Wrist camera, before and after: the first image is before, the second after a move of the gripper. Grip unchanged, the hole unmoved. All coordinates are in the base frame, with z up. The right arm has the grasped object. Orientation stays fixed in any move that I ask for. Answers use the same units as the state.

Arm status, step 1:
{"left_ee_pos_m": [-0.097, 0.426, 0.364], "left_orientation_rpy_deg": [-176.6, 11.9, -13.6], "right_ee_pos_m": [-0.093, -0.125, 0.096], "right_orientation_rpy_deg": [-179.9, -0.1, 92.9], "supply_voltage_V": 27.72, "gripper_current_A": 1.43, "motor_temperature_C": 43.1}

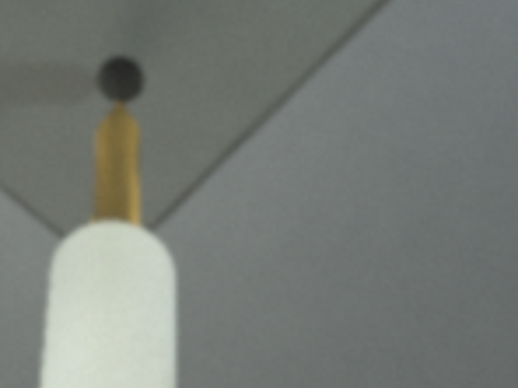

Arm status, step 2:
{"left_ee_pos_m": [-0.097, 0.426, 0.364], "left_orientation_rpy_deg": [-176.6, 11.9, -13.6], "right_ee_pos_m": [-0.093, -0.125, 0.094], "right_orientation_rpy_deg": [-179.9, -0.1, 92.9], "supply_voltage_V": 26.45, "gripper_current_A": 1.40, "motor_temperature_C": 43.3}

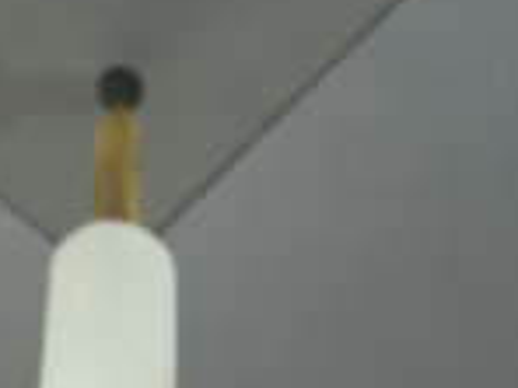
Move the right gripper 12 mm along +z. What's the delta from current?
[0.000, 0.000, 0.012]
